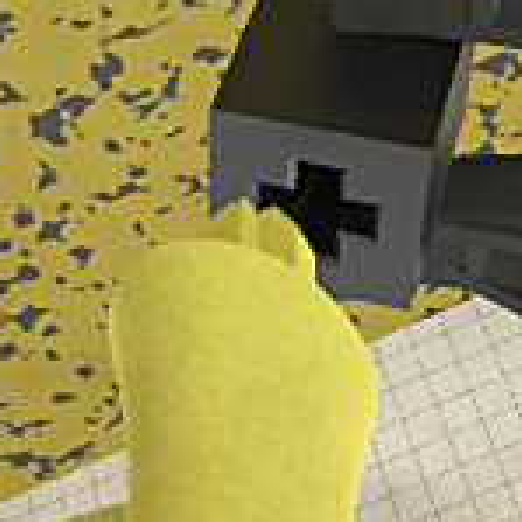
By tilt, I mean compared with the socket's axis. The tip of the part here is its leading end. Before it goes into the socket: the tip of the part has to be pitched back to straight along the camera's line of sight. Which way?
Toward the lens
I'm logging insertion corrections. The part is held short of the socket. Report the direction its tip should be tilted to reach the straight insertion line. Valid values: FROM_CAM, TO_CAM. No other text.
TO_CAM
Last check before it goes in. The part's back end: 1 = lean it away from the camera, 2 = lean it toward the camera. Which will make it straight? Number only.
1
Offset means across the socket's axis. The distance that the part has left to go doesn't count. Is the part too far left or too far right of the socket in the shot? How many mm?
Left, 4.2 mm
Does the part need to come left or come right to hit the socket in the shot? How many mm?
Right, 4.2 mm
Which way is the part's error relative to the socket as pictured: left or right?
Left
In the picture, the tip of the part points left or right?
left
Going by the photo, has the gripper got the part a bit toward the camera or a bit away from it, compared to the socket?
A bit toward the camera, 3.6 mm.
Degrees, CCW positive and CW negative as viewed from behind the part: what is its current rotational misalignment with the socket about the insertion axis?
28°
